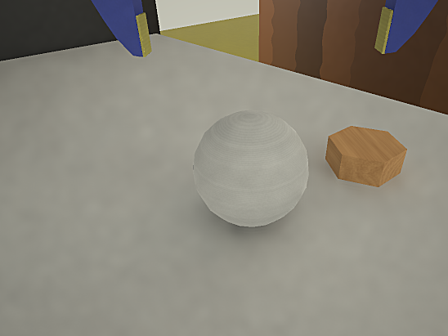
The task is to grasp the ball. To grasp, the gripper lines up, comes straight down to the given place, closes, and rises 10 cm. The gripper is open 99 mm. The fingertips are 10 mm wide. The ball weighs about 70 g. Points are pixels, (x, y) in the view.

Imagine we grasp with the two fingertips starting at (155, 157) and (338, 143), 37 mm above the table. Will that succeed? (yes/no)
yes
